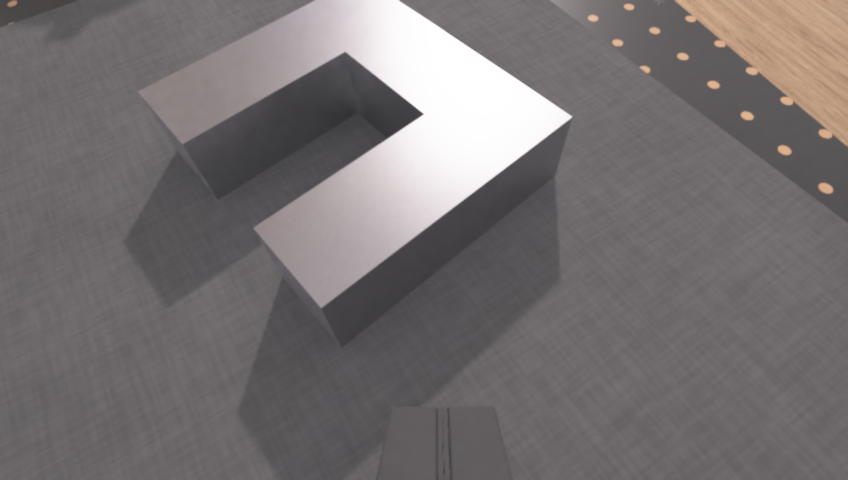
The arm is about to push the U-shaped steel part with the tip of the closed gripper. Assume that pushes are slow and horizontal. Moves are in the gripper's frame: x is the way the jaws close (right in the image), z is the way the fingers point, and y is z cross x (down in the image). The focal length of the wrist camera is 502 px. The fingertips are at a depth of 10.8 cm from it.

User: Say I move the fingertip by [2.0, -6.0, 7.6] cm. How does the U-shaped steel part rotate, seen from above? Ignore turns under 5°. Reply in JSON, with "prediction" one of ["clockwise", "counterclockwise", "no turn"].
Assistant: {"prediction": "counterclockwise"}

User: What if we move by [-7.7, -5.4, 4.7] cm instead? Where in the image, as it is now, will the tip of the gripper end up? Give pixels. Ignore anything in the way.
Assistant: [152, 156]
